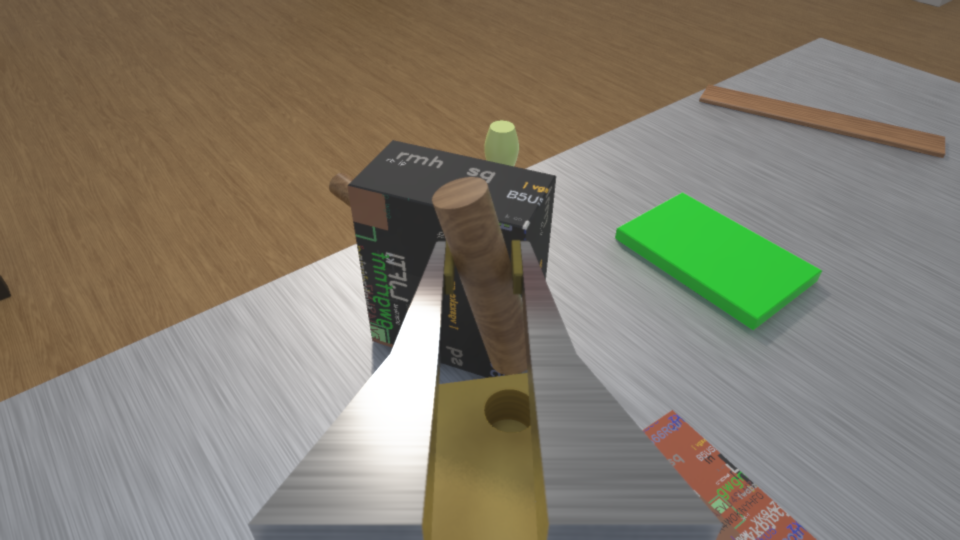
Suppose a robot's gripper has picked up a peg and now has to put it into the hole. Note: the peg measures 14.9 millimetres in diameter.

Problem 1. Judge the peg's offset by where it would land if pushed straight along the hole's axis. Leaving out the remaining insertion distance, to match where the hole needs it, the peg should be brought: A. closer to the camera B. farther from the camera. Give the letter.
B
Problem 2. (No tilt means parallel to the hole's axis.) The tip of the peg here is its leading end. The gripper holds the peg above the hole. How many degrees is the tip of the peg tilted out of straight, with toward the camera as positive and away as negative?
+3°
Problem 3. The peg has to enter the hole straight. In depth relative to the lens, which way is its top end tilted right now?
Away from the lens
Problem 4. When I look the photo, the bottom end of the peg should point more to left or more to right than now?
left
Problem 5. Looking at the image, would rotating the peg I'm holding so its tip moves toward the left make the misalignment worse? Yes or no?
No
